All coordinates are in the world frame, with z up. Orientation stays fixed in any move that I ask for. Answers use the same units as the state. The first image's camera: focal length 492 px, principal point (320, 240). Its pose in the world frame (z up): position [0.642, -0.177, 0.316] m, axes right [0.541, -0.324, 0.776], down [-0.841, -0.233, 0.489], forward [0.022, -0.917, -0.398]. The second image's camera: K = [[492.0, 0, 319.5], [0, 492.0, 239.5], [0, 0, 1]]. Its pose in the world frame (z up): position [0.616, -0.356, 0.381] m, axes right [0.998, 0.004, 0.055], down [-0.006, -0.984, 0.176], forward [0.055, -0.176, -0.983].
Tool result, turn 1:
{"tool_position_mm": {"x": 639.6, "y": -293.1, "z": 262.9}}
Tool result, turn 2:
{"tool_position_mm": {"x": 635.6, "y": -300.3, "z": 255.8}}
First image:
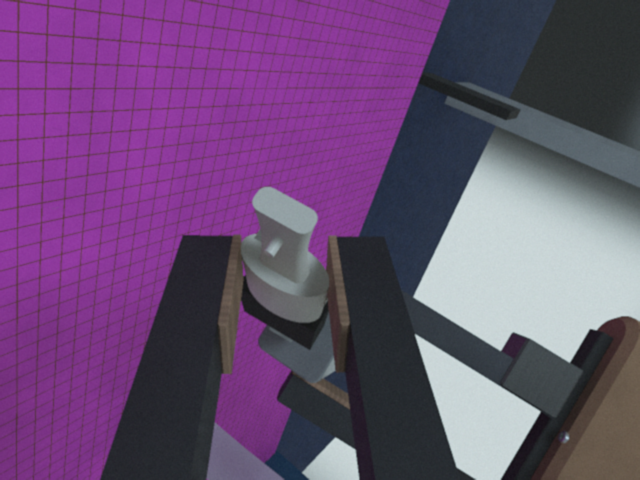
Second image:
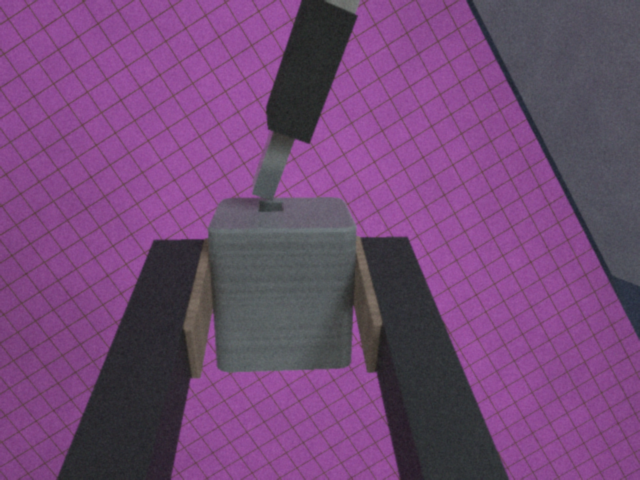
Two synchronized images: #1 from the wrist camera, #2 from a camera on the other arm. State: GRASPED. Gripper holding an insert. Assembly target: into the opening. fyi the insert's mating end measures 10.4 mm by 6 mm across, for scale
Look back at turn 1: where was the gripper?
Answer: {"x": 639.6, "y": -293.1, "z": 262.9}

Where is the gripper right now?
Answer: {"x": 635.6, "y": -300.3, "z": 255.8}

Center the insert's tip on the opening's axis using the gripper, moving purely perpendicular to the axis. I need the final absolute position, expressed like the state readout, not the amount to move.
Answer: {"x": 638.0, "y": -300.5, "z": 257.1}
